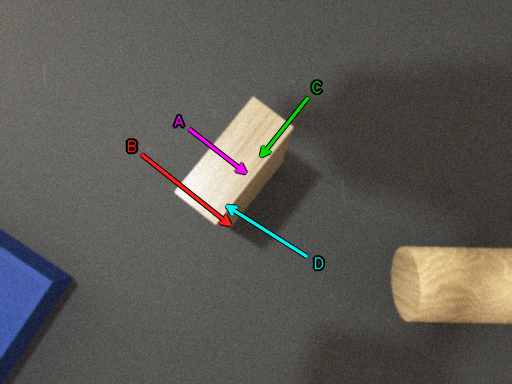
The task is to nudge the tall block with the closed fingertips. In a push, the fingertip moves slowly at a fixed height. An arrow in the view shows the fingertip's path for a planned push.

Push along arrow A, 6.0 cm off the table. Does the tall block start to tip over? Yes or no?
Yes

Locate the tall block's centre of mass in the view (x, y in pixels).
(239, 174)
